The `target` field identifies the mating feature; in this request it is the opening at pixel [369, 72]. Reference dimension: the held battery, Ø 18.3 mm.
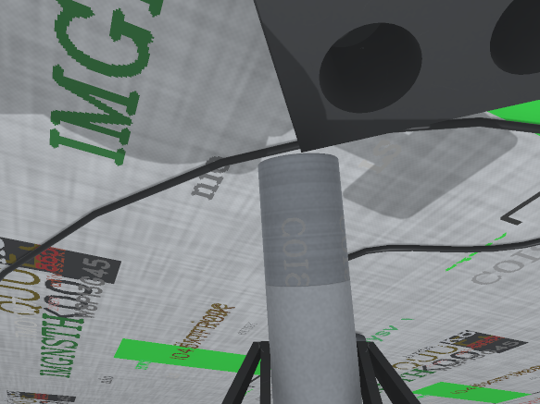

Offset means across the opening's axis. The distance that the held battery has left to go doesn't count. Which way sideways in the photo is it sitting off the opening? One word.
left

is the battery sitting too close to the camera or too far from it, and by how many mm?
too far from the camera, 14 mm

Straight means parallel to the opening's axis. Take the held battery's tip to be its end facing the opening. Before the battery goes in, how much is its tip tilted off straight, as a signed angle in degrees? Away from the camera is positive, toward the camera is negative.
-33°

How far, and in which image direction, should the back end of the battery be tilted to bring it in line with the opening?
6° to the right

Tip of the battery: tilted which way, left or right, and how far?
6° to the right
